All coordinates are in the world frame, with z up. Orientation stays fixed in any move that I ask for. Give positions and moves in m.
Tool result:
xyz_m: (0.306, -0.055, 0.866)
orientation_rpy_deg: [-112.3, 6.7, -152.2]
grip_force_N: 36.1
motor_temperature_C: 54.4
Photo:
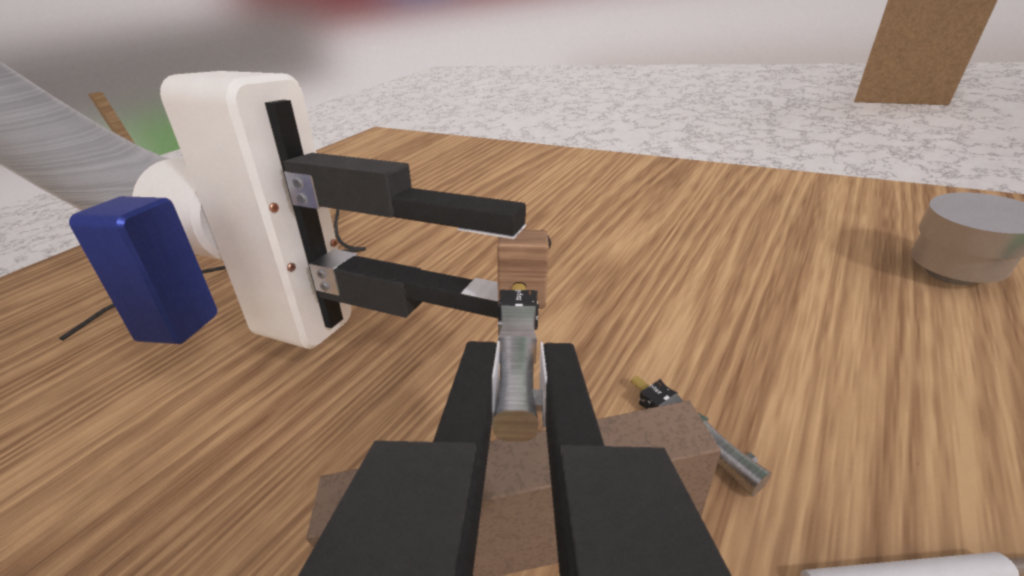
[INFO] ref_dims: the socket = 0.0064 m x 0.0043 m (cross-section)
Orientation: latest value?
[-112.3, 6.7, -152.2]
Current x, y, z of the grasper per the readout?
(0.306, -0.055, 0.866)
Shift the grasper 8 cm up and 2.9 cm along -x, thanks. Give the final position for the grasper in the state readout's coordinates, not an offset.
(0.277, -0.055, 0.946)
